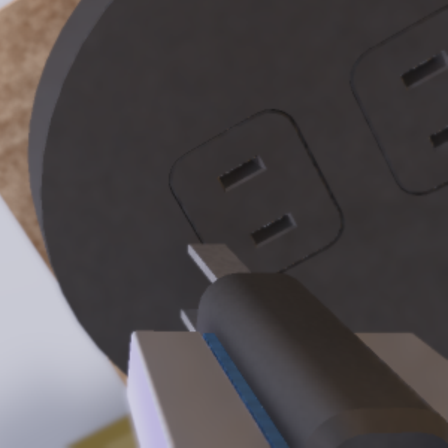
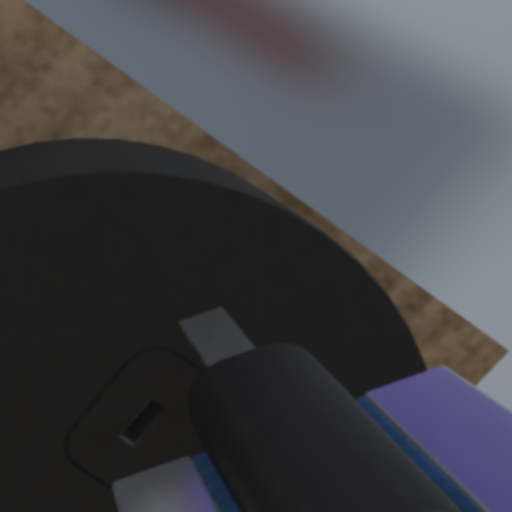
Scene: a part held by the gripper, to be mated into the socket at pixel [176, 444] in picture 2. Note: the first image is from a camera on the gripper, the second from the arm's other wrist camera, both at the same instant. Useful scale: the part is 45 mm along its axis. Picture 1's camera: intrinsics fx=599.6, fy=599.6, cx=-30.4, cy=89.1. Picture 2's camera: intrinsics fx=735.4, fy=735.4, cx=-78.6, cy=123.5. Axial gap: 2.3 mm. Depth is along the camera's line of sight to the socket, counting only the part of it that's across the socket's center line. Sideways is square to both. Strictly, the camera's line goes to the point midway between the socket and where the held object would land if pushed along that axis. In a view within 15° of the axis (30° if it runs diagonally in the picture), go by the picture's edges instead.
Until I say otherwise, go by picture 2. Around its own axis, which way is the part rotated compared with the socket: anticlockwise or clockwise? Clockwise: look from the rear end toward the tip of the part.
Clockwise

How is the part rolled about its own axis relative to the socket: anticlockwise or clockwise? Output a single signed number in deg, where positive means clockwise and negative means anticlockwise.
+33

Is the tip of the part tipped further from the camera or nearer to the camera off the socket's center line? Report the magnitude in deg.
0°

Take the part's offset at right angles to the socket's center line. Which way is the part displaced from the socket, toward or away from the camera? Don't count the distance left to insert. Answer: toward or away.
toward

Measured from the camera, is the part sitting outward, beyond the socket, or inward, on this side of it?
Inward

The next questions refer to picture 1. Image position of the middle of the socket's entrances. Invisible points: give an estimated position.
(257, 202)

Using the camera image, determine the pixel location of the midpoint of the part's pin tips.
(201, 279)

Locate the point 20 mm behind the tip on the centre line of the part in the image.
(257, 353)

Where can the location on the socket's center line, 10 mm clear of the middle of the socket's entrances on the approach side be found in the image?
(287, 228)

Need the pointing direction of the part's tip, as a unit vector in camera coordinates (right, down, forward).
[-0.03, -0.22, 0.98]

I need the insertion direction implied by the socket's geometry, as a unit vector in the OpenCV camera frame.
[-0.01, -0.23, 0.97]

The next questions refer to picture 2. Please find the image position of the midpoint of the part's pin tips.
(214, 354)

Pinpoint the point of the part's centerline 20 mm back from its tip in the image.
(278, 445)

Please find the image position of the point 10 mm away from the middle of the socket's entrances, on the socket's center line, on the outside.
(200, 490)

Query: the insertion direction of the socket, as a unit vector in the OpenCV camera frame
[0.00, -0.21, 0.98]

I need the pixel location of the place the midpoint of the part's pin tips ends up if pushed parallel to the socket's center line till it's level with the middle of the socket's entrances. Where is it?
(207, 346)

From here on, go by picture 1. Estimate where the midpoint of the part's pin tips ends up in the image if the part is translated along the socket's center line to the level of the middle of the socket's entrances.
(196, 272)

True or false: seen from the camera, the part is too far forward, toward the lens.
False

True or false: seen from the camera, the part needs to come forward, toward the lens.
True

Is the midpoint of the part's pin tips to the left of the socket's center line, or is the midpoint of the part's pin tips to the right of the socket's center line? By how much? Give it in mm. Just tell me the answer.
16 mm left

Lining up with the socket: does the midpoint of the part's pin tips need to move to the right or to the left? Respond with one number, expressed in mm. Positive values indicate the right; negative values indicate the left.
+16

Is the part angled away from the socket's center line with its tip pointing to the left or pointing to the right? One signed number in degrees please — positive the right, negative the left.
-1
